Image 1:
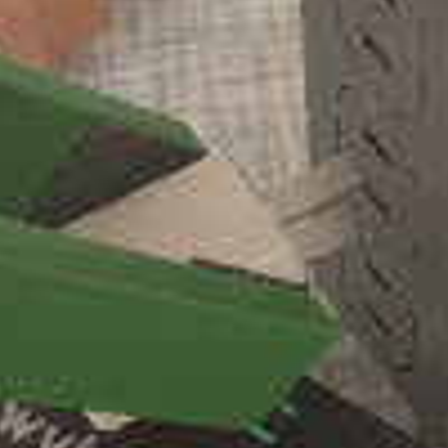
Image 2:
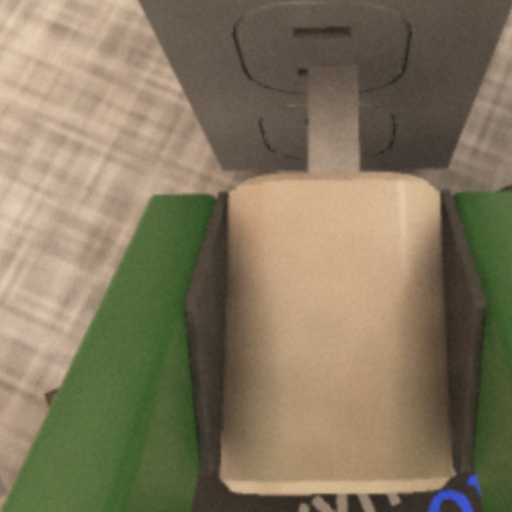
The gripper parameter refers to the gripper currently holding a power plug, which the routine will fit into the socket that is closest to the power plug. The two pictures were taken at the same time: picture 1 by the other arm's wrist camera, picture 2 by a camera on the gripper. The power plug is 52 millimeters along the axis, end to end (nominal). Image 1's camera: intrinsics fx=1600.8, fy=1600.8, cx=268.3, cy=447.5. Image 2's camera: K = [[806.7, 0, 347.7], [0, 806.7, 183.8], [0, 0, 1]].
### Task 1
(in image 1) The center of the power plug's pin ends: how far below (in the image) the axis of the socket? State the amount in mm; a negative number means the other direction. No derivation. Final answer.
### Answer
1.3
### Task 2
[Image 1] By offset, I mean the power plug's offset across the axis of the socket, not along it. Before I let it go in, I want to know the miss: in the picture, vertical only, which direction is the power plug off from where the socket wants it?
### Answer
Down
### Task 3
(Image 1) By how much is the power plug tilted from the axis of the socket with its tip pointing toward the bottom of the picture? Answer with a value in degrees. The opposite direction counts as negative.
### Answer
0
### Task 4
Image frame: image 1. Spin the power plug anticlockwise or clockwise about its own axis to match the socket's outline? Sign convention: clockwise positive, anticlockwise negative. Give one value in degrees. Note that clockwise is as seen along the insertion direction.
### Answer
0
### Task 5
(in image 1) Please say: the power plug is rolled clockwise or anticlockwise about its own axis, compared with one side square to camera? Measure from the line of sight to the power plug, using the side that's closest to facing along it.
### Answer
Anticlockwise
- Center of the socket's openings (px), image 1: [377, 175]
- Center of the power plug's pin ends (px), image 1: [357, 194]
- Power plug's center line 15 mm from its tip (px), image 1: [272, 237]
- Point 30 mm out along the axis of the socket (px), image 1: [207, 259]
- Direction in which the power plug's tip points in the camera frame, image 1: [0.86, -0.46, 0.21]
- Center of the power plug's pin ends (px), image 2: [333, 84]
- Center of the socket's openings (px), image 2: [323, 53]
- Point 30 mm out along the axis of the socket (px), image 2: [324, 267]
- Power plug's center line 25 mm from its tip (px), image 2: [335, 263]
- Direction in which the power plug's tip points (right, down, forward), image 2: [-0.01, -0.96, 0.28]
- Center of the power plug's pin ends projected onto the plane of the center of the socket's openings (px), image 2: [333, 54]
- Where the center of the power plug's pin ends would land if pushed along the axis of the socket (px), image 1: [382, 182]
